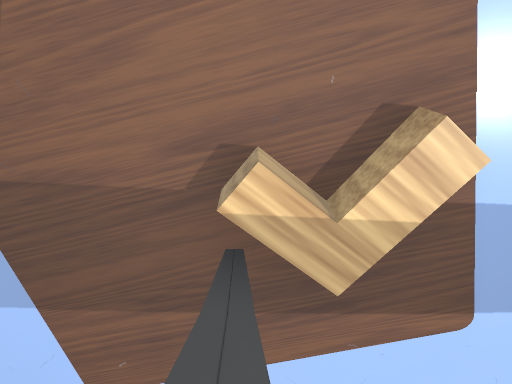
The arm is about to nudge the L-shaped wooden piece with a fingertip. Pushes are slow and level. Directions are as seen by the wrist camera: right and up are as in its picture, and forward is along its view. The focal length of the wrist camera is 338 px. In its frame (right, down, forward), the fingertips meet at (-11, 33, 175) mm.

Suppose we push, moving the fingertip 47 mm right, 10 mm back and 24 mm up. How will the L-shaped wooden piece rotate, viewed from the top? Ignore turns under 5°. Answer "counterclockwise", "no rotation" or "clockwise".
no rotation

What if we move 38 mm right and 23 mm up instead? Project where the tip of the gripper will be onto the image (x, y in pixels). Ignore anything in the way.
(308, 211)

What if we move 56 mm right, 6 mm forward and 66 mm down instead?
(340, 377)
